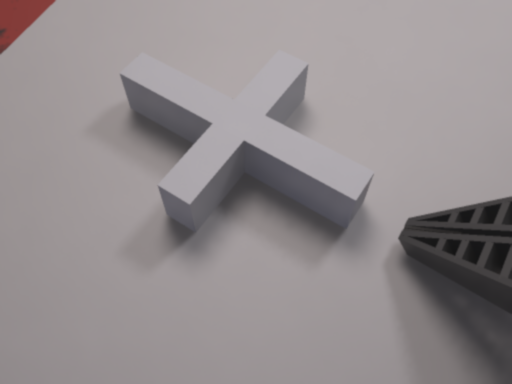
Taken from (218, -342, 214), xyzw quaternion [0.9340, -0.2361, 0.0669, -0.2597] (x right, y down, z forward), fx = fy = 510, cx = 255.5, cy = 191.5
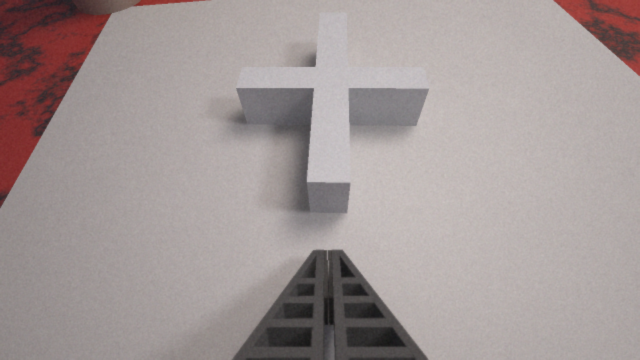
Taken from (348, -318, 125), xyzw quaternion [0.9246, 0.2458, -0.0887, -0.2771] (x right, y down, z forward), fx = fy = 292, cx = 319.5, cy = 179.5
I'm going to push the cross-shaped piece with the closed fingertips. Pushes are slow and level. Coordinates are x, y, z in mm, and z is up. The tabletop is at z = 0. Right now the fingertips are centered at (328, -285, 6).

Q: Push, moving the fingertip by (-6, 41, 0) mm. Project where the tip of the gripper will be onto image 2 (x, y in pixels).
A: (359, 182)

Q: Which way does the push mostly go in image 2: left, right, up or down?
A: up

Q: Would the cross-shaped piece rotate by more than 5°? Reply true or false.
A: true

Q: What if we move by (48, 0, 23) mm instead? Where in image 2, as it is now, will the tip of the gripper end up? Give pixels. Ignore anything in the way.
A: (468, 316)

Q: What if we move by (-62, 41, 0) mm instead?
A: (265, 140)

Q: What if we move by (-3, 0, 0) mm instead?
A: (321, 258)
